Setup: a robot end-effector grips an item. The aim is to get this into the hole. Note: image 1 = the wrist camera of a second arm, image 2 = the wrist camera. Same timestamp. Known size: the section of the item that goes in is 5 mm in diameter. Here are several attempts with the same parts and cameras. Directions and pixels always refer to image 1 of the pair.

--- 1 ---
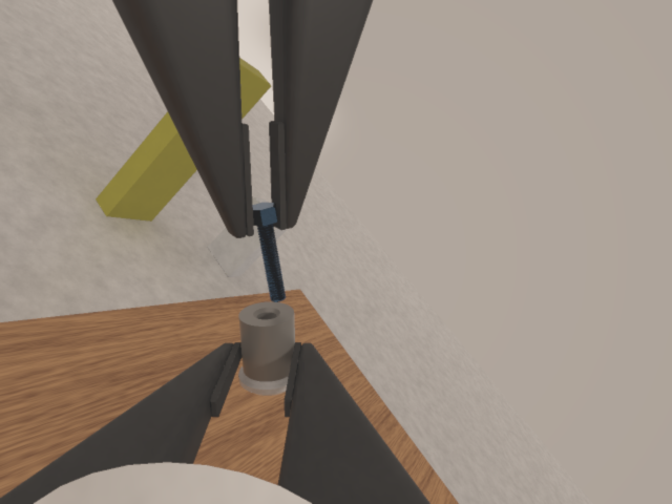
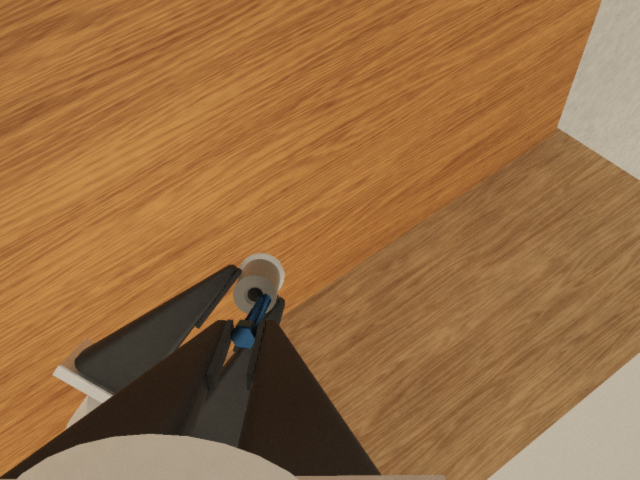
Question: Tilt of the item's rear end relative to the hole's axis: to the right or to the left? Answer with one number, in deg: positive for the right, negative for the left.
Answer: -6.7
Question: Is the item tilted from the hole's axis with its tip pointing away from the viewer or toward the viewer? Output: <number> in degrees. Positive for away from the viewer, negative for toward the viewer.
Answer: 2.7
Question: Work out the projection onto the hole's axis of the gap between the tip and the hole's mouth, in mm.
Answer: 3.7

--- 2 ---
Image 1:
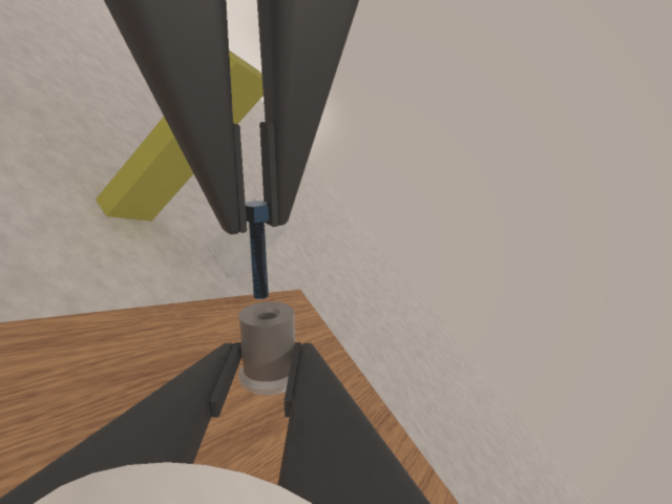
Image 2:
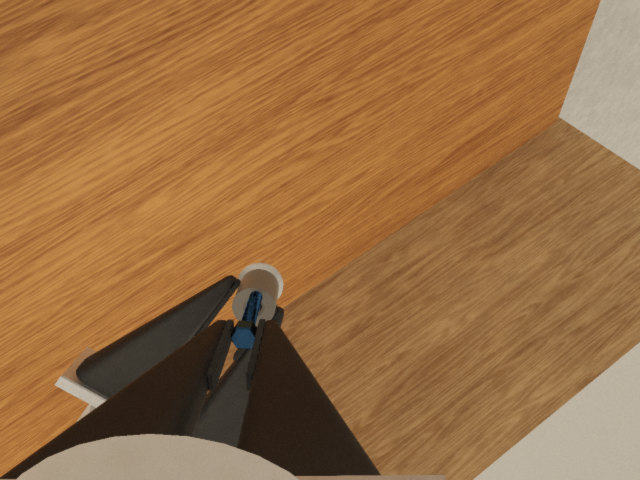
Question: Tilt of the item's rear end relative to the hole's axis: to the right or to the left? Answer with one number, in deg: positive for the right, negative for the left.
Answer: -0.1
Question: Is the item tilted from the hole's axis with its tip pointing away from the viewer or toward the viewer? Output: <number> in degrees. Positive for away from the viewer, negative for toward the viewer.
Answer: 0.4
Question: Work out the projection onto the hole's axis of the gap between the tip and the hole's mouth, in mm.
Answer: 3.0

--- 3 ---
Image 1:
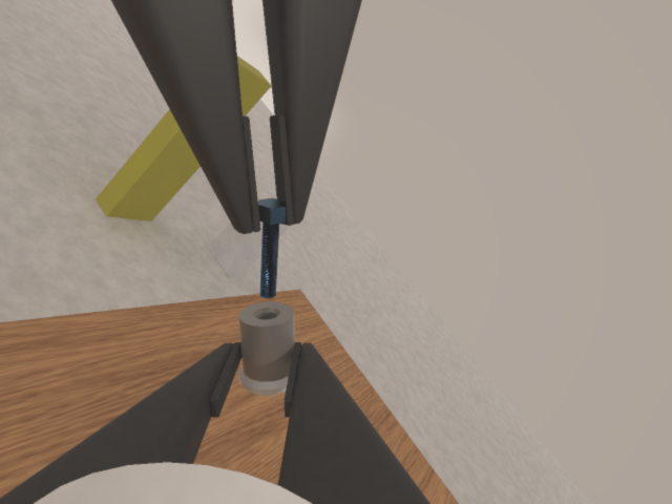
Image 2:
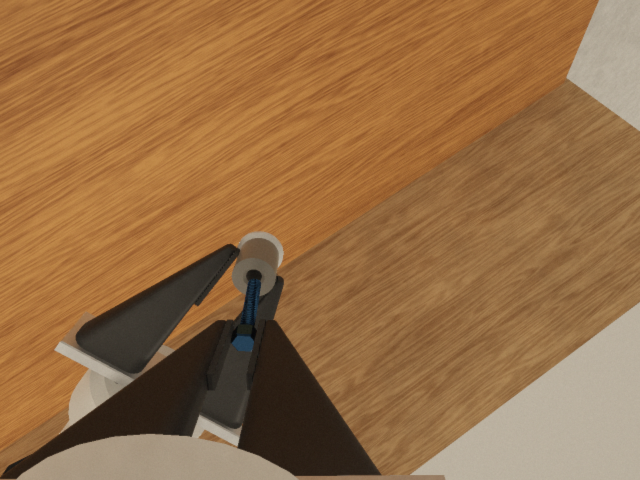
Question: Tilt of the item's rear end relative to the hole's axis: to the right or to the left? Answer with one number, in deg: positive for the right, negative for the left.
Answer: 4.7
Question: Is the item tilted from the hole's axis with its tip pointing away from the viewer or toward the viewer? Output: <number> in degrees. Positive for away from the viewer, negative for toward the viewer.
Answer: 8.8
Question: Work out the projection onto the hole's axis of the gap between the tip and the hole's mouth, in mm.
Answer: 5.6

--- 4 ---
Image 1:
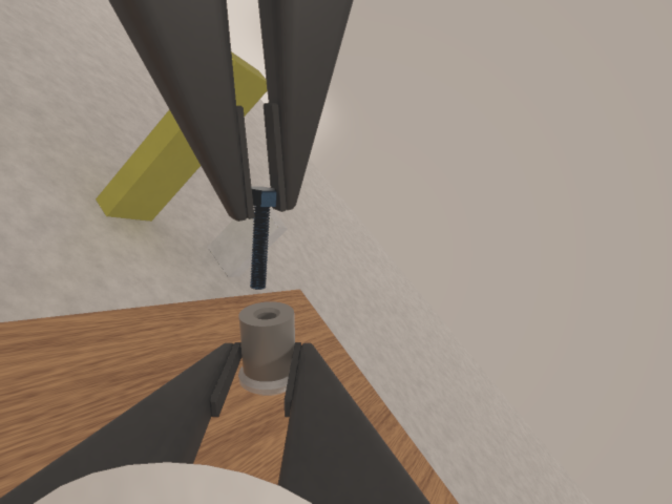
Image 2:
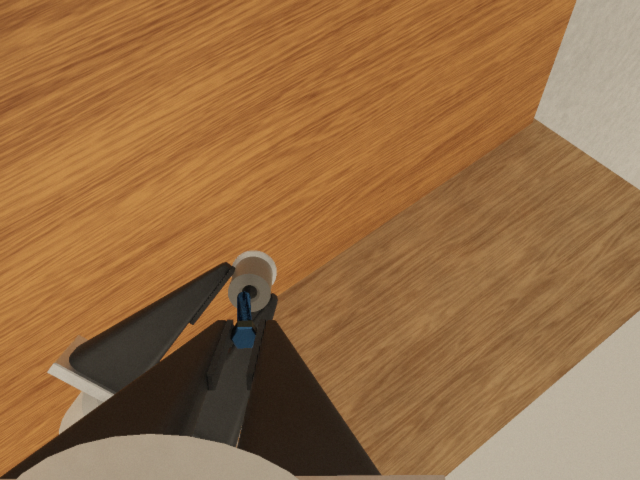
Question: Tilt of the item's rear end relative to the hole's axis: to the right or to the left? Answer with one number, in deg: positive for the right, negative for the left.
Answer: 6.0
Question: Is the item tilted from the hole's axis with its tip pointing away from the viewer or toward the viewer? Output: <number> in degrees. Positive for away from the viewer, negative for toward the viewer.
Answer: -3.1
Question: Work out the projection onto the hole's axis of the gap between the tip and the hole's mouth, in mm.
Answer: 8.2
